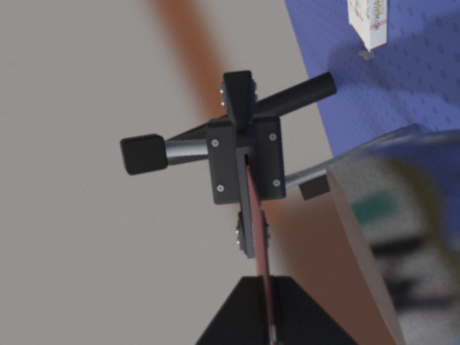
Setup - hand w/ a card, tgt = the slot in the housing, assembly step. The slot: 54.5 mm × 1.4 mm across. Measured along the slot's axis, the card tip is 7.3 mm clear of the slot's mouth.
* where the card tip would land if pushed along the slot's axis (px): (252, 213)
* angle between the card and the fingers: 15°

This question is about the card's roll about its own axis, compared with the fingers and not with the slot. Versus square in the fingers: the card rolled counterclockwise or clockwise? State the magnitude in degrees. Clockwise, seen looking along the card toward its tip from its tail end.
5° counterclockwise

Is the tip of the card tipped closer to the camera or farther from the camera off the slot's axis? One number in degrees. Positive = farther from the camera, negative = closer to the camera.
14

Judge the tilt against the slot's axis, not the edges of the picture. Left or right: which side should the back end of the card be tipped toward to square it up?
Left

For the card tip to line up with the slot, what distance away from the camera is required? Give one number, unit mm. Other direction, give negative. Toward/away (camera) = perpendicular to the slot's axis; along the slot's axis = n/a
-4.2
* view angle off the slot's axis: 28°
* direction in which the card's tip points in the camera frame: [0.00, -0.15, 0.99]
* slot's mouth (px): (251, 205)
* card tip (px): (252, 220)
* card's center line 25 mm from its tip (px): (256, 237)
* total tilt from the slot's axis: 14°
